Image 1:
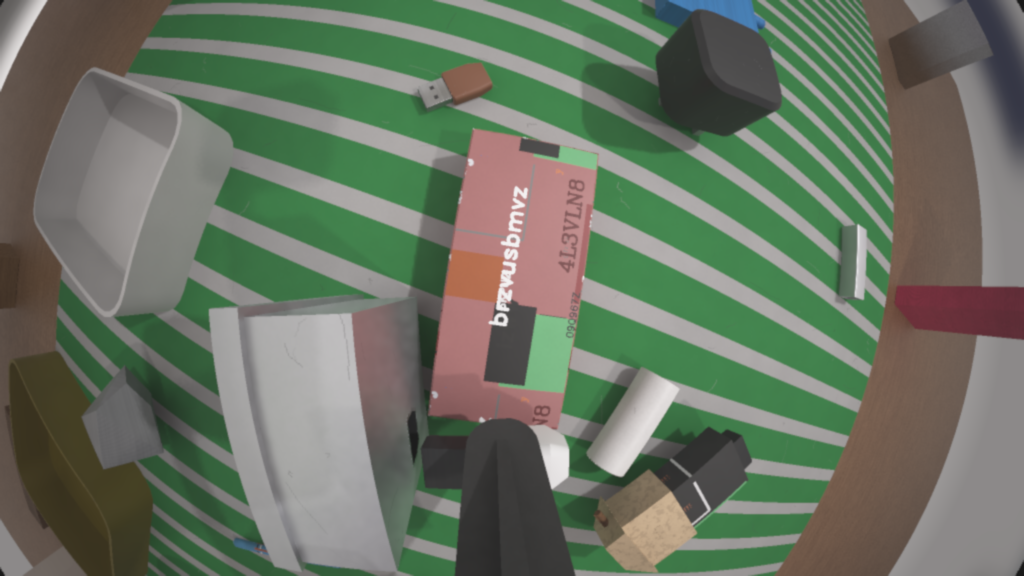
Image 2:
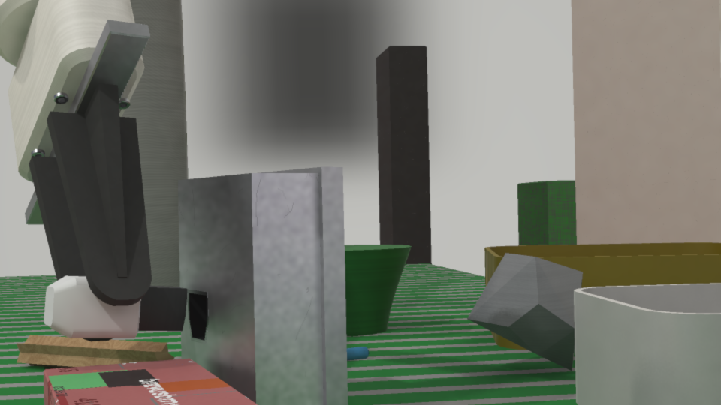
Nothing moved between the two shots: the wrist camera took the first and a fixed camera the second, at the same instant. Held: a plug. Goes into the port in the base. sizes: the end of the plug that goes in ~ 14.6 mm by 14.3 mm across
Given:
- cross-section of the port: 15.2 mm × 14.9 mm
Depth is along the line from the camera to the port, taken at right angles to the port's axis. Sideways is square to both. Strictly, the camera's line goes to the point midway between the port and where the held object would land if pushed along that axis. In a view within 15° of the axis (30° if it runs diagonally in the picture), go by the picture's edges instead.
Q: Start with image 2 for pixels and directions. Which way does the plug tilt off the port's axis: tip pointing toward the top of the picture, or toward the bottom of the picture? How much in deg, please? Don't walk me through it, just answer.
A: 5° down
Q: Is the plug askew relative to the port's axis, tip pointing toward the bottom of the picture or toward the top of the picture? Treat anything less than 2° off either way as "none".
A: down
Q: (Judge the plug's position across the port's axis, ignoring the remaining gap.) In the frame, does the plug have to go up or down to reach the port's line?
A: It has to go down in the frame.
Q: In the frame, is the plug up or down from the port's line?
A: It's up from the line in the frame.
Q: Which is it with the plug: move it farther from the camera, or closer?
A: Move it closer to the camera, 7.3 mm.
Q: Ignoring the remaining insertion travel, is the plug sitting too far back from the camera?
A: Yes.
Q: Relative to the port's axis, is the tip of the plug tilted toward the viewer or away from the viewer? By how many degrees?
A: 1° toward
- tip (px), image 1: [427, 457]
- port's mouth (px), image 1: [413, 434]
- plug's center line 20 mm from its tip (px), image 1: [490, 459]
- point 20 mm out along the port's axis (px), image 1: [476, 431]
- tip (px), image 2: [178, 308]
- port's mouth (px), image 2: [197, 316]
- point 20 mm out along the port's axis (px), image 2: [141, 321]
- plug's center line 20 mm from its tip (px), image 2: [121, 307]
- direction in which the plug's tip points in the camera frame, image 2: [0.85, 0.08, 0.52]
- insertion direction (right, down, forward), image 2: [0.84, -0.01, 0.54]
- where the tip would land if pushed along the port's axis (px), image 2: [189, 307]
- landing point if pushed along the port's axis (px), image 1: [415, 458]
